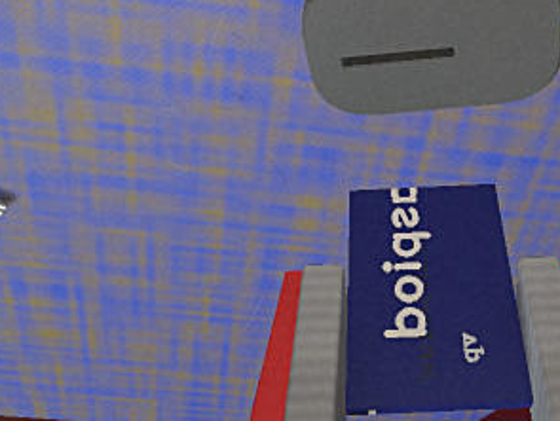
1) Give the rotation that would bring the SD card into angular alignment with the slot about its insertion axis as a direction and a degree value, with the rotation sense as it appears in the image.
anticlockwise 4 deg

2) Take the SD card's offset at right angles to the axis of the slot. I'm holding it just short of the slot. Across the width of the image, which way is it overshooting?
To the right.

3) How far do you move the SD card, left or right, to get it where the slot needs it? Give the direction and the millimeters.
2.8 mm left

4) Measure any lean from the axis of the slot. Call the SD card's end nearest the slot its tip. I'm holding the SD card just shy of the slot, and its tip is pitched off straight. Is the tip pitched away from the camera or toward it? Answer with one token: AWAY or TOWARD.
TOWARD

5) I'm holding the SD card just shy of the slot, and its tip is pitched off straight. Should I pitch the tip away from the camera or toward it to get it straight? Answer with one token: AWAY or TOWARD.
AWAY

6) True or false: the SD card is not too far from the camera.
True

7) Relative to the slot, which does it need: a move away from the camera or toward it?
away
